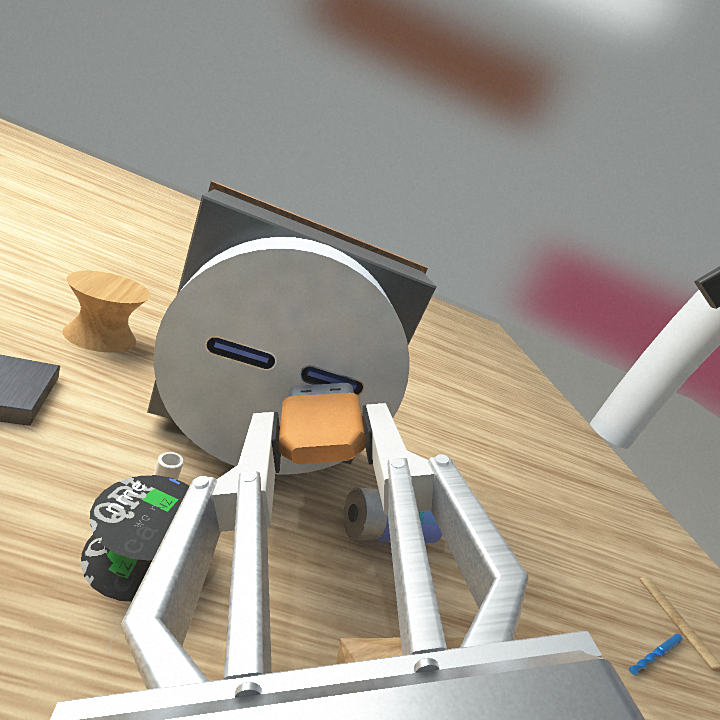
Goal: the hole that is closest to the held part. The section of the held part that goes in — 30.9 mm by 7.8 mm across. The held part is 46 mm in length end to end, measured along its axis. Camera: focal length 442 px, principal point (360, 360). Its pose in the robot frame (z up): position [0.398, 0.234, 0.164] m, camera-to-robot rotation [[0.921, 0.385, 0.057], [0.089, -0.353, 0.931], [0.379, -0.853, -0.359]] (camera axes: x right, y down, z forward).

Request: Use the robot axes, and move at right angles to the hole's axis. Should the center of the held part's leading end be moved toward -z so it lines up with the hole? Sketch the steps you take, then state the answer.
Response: Move to the right ≈ 5.9 mm, along [0.88, 0.20, 0.43]
Move away from the viewer ≈ -2.7 mm, along [0.42, 0.09, -0.90]
z: 5.9 × 0.43 + -2.7 × -0.9 = 5.0 mm
Final answer: No
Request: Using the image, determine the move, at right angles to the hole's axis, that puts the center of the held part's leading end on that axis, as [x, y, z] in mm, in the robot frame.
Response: [4.1, 0.9, 5.0]
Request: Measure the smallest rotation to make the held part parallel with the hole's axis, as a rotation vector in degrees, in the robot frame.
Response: [-3, -1, 0]
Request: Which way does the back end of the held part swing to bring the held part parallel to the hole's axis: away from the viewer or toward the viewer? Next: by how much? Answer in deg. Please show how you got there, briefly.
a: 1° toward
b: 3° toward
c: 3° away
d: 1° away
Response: If it were straight, the held part would be seen about 29° from end-on
It's seen about 32° from end-on
Its back end leans 32 - 29 = 3° away from the viewer, so its leading end points toward the viewer
Final answer: b
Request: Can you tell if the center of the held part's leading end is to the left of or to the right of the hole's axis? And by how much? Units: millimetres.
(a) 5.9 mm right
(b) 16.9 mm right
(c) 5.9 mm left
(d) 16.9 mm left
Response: c
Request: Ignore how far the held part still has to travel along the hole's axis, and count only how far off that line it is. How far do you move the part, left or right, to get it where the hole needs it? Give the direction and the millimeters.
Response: 5.9 mm right
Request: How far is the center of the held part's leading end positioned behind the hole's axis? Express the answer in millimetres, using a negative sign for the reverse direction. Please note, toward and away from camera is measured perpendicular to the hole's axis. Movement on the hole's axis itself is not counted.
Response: 2.7
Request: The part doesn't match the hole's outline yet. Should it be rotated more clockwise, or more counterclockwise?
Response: It should be rotated more clockwise.
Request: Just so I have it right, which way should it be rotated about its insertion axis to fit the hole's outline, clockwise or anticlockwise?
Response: Clockwise
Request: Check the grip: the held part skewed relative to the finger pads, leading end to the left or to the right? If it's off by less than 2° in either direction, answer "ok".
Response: ok
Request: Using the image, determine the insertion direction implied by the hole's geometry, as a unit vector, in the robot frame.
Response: [-0.22, 0.98, 0.00]
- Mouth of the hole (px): (332, 381)
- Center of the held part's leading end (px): (321, 390)
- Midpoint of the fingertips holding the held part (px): (321, 424)
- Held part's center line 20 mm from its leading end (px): (321, 415)
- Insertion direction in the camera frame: [-0.12, -0.43, 0.90]
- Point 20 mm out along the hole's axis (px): (335, 402)
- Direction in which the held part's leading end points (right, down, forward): [-0.09, -0.47, 0.88]
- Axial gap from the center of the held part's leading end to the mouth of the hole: 3.5 mm
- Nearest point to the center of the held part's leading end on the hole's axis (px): (332, 384)
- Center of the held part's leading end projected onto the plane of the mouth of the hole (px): (320, 387)
